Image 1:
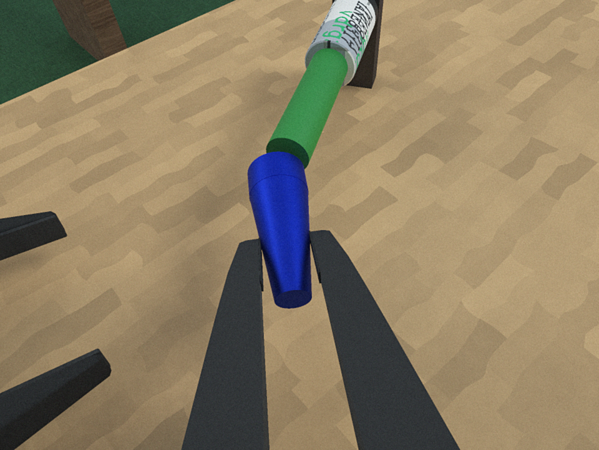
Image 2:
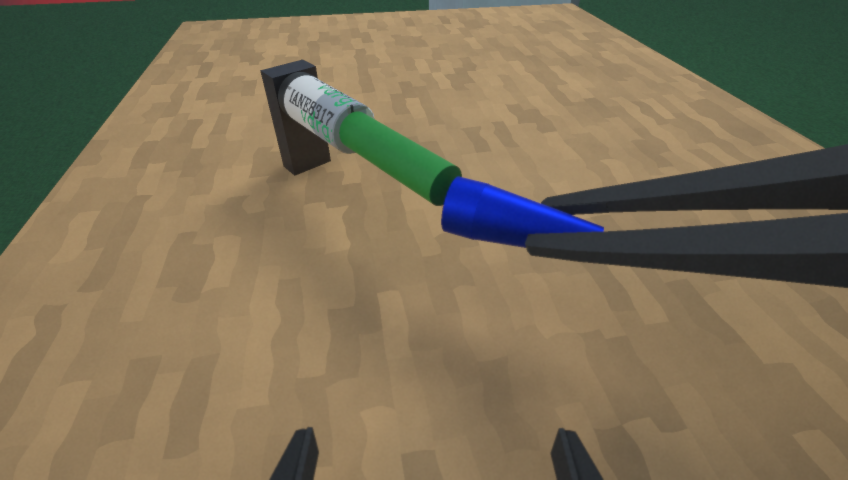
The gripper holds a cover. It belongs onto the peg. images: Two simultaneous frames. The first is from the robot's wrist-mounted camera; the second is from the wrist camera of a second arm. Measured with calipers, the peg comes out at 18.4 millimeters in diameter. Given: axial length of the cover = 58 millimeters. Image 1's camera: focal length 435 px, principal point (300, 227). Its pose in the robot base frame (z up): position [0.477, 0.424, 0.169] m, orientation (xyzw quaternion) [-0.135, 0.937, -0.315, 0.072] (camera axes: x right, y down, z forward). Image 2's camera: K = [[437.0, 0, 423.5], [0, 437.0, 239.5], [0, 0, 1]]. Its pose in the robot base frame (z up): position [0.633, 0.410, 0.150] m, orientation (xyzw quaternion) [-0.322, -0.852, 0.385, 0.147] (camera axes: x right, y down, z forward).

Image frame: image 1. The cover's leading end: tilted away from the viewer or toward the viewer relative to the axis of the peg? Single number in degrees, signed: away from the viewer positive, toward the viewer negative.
10
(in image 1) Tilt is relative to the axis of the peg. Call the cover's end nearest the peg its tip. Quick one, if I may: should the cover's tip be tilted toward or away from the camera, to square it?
Toward
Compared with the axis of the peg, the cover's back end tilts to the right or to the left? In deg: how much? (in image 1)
23° right
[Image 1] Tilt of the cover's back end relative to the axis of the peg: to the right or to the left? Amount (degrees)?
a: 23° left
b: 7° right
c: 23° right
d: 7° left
c
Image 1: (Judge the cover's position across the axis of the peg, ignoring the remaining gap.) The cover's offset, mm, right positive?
-1.2 mm
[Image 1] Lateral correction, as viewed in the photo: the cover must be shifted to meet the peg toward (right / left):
Right
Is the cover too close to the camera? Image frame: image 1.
No.
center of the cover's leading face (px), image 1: (275, 172)
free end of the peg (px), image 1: (287, 155)
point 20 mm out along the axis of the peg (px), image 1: (270, 191)
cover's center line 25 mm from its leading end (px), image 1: (282, 220)
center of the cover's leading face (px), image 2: (451, 204)
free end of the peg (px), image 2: (446, 186)
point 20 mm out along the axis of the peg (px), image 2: (481, 208)
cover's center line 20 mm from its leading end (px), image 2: (499, 216)
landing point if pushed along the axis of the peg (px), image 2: (440, 197)
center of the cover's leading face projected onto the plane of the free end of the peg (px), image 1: (281, 161)
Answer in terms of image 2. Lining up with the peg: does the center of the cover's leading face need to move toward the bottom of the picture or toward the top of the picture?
up
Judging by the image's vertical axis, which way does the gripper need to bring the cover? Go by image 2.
Up
